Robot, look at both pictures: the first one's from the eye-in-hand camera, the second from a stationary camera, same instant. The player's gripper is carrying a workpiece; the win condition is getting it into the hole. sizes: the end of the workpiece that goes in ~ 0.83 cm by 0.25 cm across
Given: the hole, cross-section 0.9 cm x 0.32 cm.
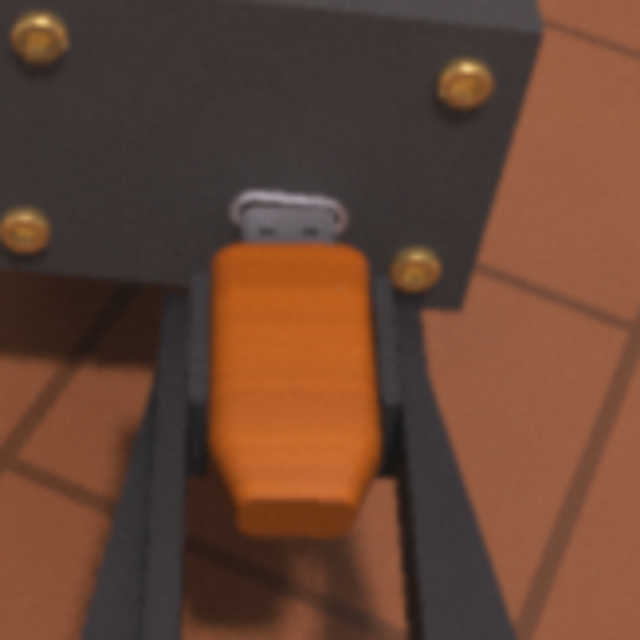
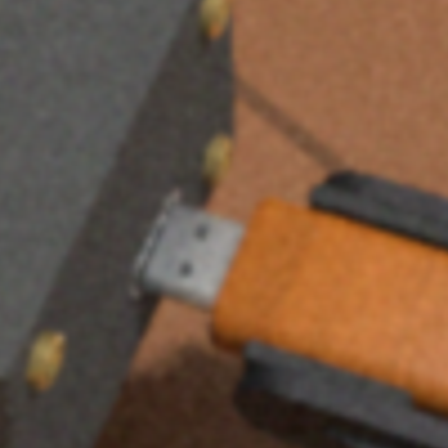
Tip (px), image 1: [287, 216]
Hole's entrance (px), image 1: [288, 215]
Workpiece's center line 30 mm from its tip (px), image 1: [294, 479]
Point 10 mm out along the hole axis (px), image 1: [291, 294]
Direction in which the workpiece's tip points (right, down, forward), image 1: [0.01, -0.64, 0.77]
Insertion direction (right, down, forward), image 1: [0.01, -0.64, 0.77]
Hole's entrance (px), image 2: [156, 243]
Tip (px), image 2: [157, 245]
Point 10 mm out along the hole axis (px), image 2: [269, 280]
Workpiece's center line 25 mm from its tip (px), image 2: [443, 338]
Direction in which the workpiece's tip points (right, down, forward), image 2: [-0.92, -0.31, 0.23]
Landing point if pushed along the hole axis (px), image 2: [155, 245]
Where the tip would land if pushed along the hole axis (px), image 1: [287, 215]
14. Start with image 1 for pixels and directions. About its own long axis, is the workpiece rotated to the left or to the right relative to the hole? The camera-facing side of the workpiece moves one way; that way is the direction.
Left
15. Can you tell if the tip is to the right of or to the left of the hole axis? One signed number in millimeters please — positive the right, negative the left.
-0.1
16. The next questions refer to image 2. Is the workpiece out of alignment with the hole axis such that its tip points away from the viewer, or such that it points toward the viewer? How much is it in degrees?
0°
